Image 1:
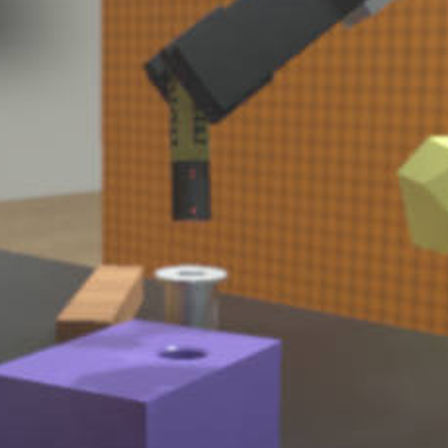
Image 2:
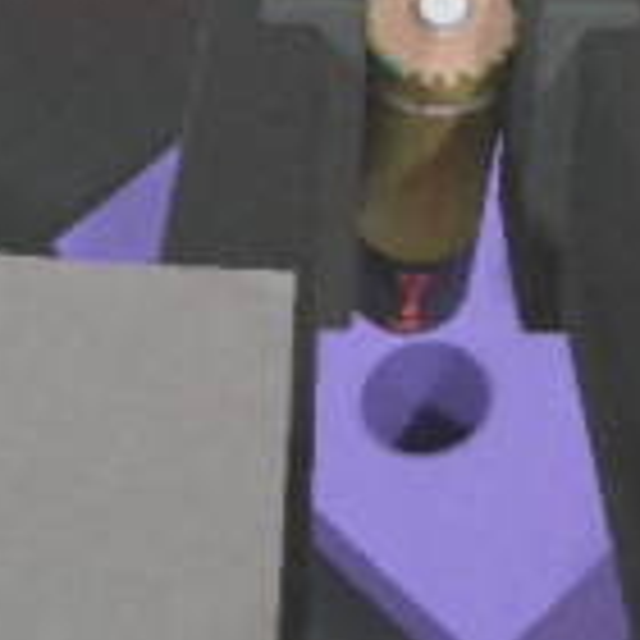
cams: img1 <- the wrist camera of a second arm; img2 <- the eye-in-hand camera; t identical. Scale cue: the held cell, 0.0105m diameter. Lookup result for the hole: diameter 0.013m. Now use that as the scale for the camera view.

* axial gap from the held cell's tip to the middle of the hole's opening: 34.2 mm
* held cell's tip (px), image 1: (191, 221)
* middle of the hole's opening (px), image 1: (181, 352)
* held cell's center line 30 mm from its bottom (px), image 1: (188, 107)
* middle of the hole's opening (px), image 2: (423, 393)
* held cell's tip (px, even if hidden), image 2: (407, 281)
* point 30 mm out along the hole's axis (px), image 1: (182, 239)
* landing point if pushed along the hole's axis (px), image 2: (458, 422)

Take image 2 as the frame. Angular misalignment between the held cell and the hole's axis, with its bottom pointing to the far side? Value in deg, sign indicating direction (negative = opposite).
+5

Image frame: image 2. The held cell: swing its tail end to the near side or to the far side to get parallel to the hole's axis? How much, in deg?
far side, 5 deg
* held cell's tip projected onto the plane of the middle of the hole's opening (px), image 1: (191, 348)

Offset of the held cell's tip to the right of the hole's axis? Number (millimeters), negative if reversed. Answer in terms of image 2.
+2.2

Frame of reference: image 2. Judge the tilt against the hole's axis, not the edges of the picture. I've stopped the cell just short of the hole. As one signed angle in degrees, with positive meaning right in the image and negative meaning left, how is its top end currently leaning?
11°

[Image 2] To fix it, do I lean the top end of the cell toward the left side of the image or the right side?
Left side
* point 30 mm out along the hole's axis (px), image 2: (374, 269)

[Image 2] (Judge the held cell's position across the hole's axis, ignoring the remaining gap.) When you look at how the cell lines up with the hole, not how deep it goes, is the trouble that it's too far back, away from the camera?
No

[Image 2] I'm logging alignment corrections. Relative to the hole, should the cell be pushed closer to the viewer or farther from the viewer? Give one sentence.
It should be pushed farther from the viewer.
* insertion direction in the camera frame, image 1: [0.00, 0.99, 0.15]
